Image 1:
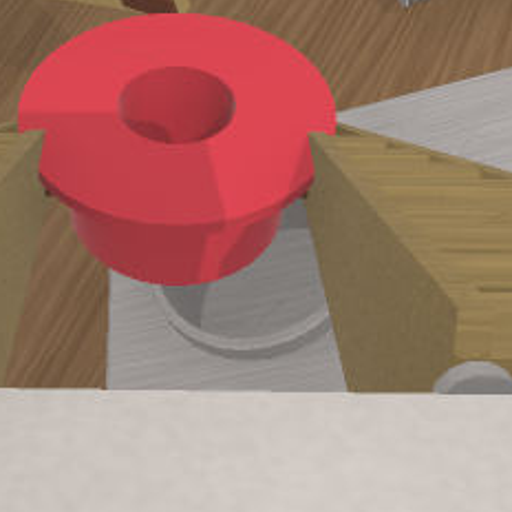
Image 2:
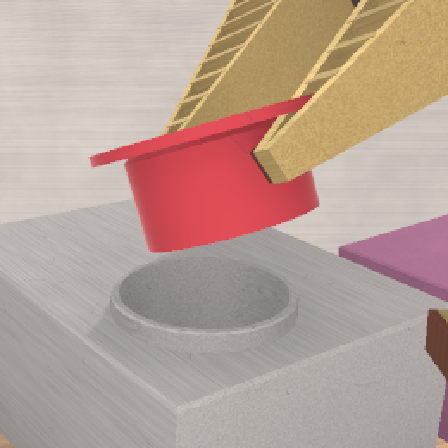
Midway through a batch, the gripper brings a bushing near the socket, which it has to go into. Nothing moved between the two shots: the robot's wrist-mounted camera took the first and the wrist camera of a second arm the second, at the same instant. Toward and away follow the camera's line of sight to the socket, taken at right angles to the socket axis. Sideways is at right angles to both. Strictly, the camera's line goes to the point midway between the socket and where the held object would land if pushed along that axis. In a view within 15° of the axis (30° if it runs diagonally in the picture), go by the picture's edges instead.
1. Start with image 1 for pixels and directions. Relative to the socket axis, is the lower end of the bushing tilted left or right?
Left

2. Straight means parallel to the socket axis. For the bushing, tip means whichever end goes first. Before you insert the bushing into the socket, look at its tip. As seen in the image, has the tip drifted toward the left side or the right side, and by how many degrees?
The left side, 21 degrees
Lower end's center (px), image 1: x=175, y=198
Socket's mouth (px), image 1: x=252, y=239
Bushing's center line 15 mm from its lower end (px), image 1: x=176, y=124
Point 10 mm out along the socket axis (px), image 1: x=234, y=205
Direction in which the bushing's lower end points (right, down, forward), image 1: [0.00, 0.78, 0.62]
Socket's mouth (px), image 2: x=204, y=290
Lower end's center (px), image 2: x=233, y=226
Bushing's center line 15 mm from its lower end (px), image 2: x=211, y=146
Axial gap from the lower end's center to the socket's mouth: 16 mm
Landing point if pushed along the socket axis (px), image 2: x=230, y=303
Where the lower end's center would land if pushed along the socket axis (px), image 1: x=208, y=251

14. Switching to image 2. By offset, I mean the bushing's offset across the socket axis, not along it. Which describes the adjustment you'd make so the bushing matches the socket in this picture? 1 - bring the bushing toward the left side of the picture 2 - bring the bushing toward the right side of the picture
1

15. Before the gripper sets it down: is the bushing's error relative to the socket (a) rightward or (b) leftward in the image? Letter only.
a
